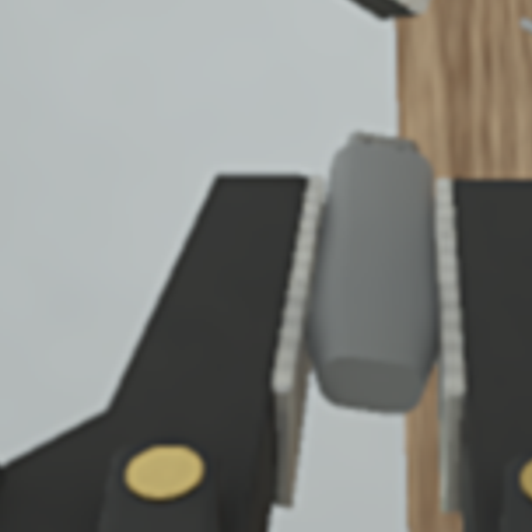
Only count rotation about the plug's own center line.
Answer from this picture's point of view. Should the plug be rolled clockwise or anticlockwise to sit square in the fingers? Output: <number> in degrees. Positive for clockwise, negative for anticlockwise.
-8
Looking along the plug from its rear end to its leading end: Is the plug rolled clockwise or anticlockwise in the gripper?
clockwise
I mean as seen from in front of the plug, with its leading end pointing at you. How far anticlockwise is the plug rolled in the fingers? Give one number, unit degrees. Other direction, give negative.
8
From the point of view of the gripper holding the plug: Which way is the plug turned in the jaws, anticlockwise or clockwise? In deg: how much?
8° clockwise
